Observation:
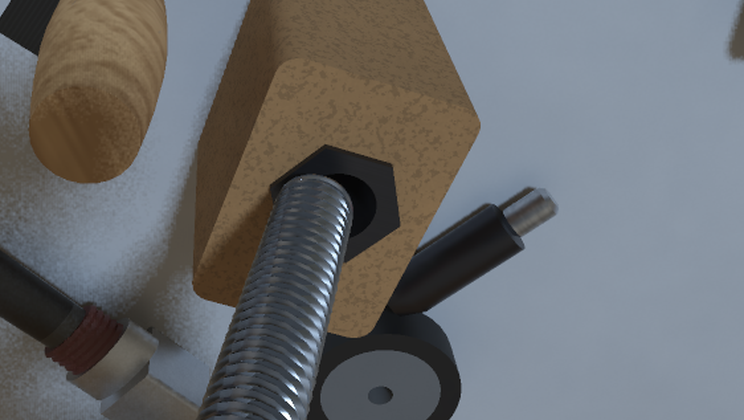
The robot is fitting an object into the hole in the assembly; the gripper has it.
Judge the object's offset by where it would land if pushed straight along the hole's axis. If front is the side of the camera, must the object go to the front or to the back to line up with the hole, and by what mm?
To the back, 5 mm.

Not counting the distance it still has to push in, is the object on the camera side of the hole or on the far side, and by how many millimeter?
On the camera side, 5 mm.

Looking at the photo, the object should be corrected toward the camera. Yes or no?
No

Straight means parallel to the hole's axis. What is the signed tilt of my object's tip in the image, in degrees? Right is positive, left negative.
12.9°

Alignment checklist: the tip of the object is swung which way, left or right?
right

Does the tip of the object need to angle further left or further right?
Further left

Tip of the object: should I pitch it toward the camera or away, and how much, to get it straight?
Toward, 3.9°

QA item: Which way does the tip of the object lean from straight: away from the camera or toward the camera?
The tip leans 3.9° away from the camera.

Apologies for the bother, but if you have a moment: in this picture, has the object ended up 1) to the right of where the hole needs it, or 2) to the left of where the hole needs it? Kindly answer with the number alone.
2
